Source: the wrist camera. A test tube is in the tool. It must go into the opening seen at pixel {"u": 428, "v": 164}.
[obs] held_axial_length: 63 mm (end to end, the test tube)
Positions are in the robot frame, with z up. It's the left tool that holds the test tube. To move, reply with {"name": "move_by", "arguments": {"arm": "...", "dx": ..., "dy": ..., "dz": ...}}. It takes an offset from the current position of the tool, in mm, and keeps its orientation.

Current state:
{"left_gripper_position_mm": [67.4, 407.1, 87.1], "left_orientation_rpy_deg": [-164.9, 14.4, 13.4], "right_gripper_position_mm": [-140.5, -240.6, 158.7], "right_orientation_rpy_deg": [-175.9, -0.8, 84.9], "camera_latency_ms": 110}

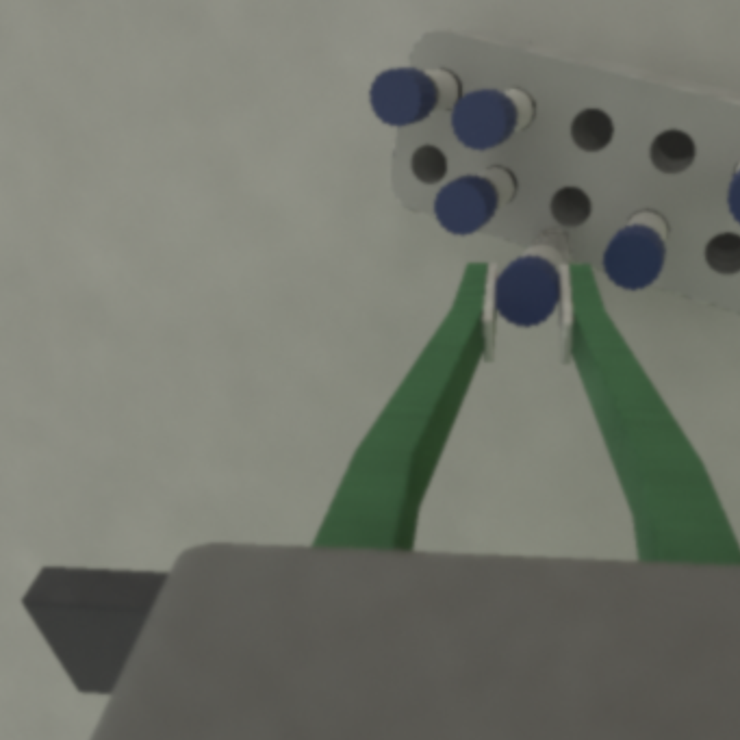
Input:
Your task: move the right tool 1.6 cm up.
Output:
{"name": "move_by", "arguments": {"arm": "right", "dx": 0.0, "dy": 0.0, "dz": 16.0}}
